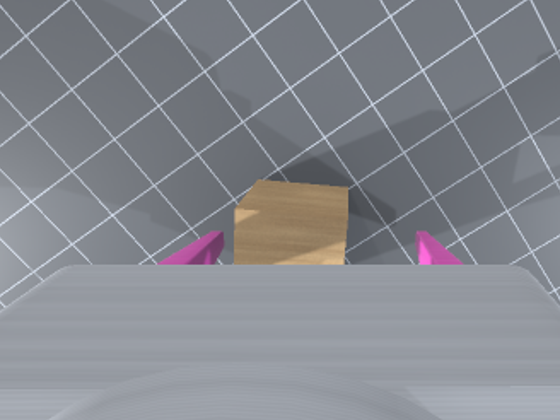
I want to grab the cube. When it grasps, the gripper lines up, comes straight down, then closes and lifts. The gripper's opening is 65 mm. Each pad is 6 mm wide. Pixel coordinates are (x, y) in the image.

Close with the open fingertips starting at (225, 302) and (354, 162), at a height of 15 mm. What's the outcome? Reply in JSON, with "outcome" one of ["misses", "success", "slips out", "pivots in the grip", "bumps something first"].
{"outcome": "success"}
